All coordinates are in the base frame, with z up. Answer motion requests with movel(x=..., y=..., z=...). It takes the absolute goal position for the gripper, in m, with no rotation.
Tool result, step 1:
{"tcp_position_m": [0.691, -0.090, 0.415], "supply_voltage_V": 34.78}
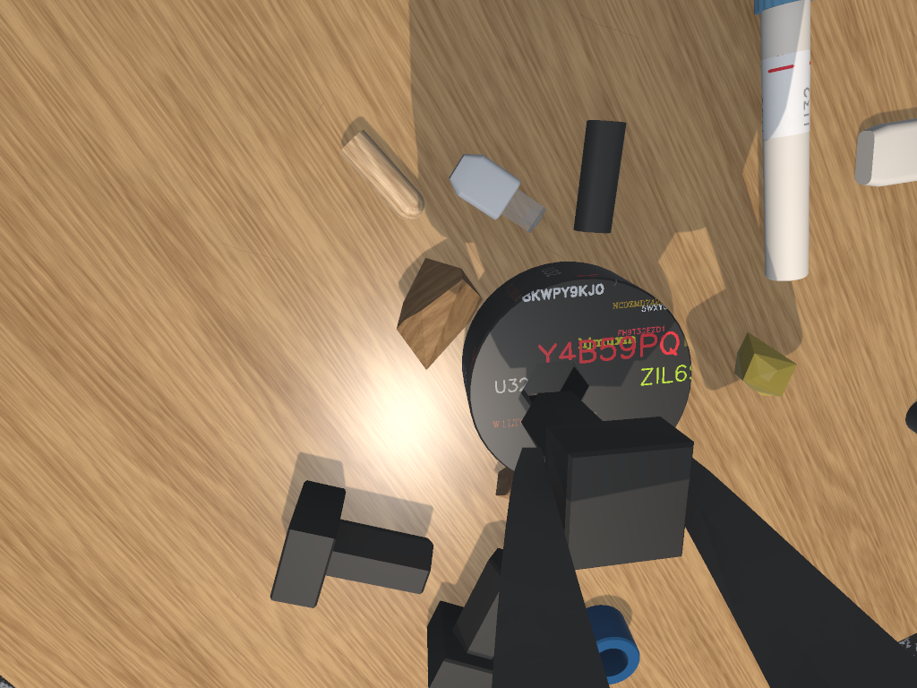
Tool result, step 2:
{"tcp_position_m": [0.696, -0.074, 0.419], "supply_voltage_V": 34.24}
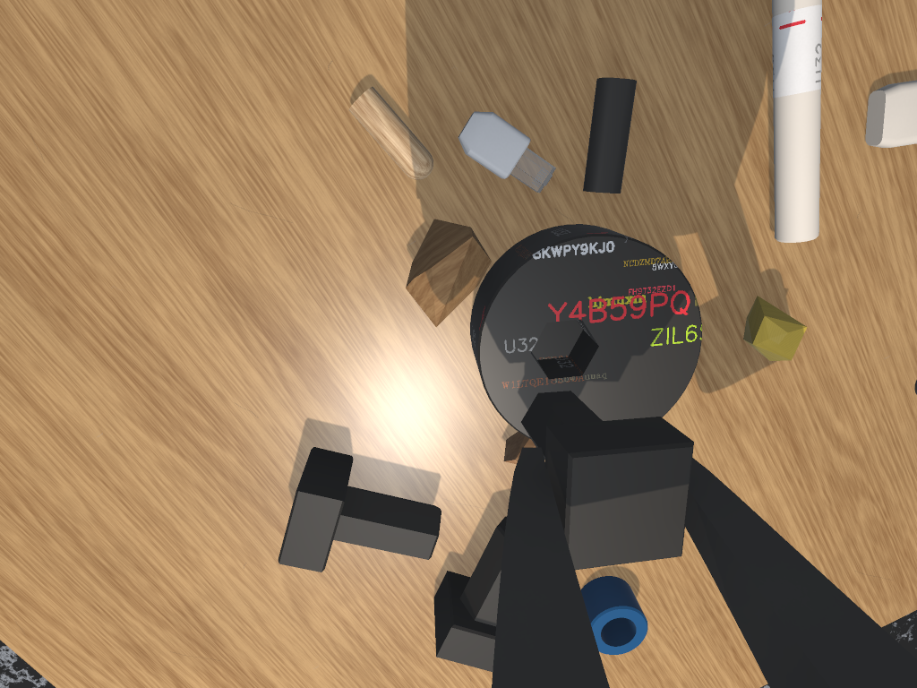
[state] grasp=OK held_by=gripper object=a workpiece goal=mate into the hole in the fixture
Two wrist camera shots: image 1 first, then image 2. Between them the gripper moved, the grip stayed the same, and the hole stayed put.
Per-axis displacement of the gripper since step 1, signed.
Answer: [0.005, 0.016, 0.004]

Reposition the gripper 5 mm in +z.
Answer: movel(x=0.696, y=-0.074, z=0.424)
